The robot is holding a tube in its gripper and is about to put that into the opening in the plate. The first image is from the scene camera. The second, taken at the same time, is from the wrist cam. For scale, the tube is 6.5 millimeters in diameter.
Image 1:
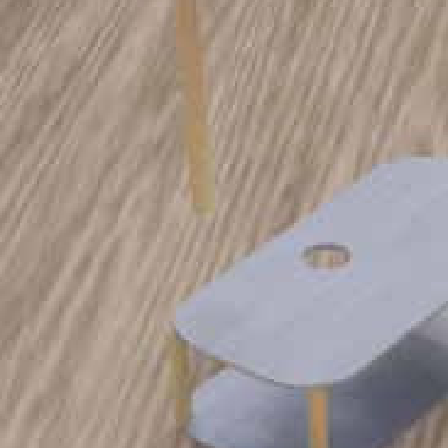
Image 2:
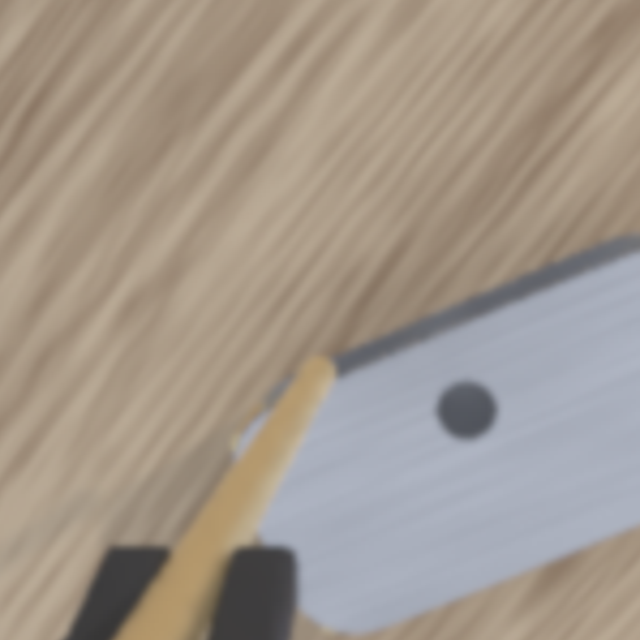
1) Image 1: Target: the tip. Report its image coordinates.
(204, 209)

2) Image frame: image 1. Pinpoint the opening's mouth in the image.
(326, 256)

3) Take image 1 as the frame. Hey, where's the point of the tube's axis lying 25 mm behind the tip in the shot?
(197, 124)

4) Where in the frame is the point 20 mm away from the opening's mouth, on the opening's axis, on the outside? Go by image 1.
(323, 192)

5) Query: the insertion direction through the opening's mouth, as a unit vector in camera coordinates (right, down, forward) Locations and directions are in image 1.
[0.04, 0.83, 0.56]

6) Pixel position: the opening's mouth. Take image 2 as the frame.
(466, 411)

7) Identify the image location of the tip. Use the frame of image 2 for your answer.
(319, 372)

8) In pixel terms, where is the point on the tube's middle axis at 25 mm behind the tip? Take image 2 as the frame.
(305, 395)

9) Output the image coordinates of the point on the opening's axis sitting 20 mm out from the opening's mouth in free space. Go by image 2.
(468, 435)

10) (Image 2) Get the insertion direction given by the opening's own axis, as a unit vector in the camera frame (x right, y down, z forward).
[0.01, -0.32, 0.95]

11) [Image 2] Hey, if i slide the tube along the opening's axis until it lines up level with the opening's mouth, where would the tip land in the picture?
(327, 355)

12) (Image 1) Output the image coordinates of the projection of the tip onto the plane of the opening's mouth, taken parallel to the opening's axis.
(208, 266)

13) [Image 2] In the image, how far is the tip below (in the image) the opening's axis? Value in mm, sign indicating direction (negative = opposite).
-12.0

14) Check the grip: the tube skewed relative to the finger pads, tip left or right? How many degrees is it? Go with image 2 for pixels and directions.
0°

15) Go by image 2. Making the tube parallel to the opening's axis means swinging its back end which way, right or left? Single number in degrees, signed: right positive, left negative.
0

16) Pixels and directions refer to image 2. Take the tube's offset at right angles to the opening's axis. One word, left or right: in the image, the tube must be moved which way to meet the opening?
right

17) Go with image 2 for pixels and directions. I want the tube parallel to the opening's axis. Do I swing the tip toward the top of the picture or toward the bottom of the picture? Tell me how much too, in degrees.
3° up

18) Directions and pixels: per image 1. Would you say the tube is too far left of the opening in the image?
Yes

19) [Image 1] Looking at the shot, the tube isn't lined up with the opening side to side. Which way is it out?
Left

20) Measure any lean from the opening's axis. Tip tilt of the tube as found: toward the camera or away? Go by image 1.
As found, the tip is tilted 3° toward the camera.

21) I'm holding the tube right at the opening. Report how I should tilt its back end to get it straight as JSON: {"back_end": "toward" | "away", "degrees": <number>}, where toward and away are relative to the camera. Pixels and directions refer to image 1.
{"back_end": "toward", "degrees": 3}
